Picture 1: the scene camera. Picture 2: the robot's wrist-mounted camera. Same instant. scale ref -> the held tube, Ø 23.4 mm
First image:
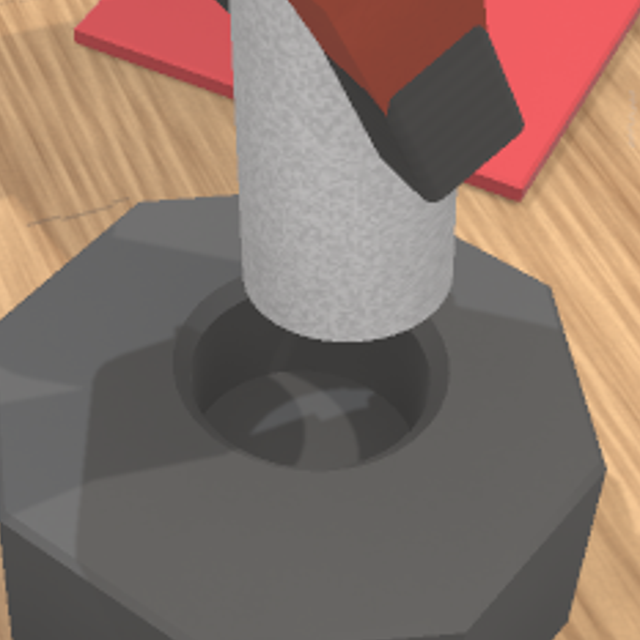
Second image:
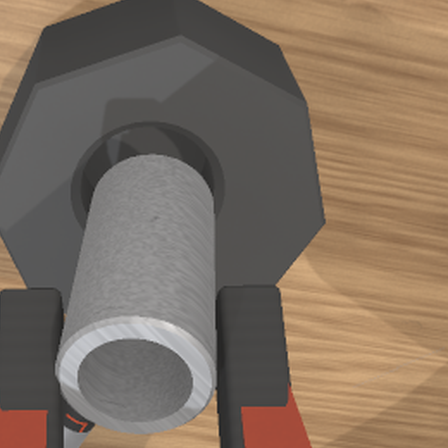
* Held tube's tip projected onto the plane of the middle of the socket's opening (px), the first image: x=340, y=349
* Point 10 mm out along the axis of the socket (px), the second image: x=150, y=221
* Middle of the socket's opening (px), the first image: x=310, y=363
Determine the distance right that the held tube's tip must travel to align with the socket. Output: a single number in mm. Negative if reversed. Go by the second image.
-0.6
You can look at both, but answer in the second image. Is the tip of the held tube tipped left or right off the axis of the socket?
Right
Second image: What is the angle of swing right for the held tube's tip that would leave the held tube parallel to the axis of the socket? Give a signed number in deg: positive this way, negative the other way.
-6
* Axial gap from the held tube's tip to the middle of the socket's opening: 13.2 mm
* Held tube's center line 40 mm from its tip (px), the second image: x=138, y=350
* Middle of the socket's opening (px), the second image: x=147, y=195
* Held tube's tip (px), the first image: x=347, y=270
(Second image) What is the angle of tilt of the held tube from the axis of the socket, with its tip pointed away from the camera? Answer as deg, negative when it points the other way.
1
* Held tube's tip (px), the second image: x=152, y=211
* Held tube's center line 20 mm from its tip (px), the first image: x=347, y=127
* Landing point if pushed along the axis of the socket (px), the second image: x=148, y=176
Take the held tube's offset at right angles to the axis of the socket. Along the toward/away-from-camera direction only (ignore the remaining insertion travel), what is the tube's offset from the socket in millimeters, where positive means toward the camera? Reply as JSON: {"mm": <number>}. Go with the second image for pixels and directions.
{"mm": 4.1}
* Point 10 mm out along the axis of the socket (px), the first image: x=314, y=304
